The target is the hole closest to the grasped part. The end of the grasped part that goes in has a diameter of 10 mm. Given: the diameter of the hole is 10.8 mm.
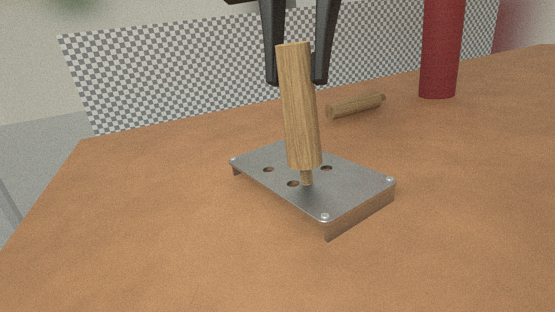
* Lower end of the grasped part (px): [307, 182]
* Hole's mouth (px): [293, 183]
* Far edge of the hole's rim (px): [293, 180]
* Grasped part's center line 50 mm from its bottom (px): [300, 124]
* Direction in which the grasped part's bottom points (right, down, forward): [0.13, 0.91, 0.40]

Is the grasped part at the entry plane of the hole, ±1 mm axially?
Yes
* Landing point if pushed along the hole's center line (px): [307, 183]
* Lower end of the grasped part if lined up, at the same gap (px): [293, 183]

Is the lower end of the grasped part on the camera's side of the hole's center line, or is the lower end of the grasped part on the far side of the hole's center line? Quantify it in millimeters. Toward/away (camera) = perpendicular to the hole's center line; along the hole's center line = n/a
Camera's side, 2 mm

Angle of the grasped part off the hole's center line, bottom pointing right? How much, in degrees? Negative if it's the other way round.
1
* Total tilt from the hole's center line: 1°
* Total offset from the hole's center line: 11 mm
